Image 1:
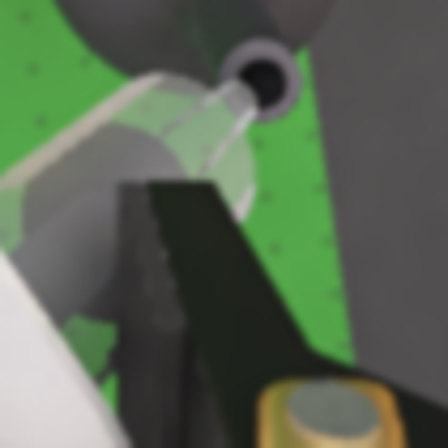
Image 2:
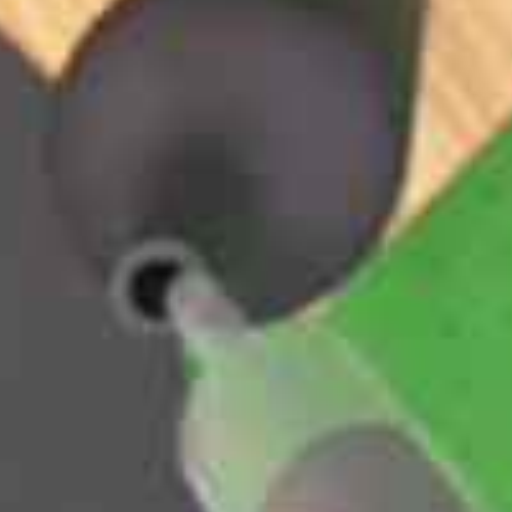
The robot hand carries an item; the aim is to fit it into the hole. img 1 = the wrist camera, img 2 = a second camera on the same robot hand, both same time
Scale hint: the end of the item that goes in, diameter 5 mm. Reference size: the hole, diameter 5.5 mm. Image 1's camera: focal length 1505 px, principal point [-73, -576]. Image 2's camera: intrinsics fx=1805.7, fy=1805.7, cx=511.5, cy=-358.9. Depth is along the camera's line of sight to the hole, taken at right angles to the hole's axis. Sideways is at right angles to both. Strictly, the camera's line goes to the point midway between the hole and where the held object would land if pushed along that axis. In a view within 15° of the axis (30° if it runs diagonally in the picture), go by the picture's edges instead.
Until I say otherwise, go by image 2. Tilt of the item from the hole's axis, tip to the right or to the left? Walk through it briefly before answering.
Tip at [190, 294]
30 mm back along its center line: [325, 487]
If it were straight, that would be at [121, 455]
The difference has a component of 201.7 px to the right
At about 14.38 px/mm, that's 201.7 / 14.38 = 14.0 mm
Its back end leans asin(14.0 / 30) = 28° that way, so its tip points to the left
So: Left
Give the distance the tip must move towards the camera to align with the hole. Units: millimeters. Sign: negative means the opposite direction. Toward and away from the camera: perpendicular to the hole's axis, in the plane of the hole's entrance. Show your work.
Image 2: tip at [190, 294], hole at [158, 289]
Image 1: tip at [237, 102], hole at [262, 83]
Let g be the gap along the axis, d the offset away from image 2's camera, and s the offset to the right in image 2
s ≈ 2.6 mm
In image 2 it looks -0.6 mm out along the axis: 0.37 g + 0.93 d - 0.02 s = -0.6
In image 1 it looks 0.6 mm out along the axis: 0.44 g - 0.58 d - 0.69 s = 0.6
Solving: g = 3.1 mm, d = -1.8 mm
So: -1.8
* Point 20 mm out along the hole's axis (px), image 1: [308, 179]
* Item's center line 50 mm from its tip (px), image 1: [44, 281]
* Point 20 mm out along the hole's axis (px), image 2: [112, 385]
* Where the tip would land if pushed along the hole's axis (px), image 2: [195, 281]
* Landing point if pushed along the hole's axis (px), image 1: [231, 89]
